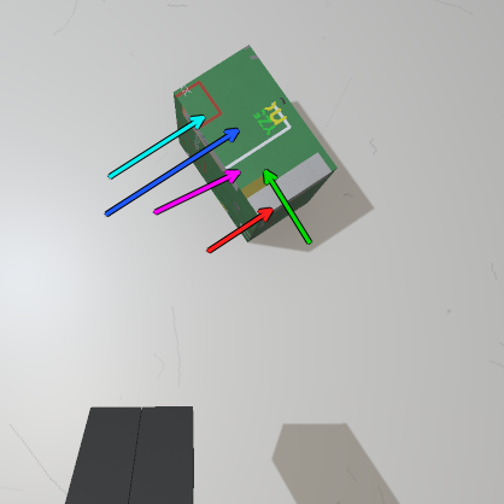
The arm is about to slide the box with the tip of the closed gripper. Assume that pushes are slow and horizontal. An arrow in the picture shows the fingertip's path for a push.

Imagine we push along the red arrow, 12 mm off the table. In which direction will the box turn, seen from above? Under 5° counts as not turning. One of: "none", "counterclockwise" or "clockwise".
counterclockwise
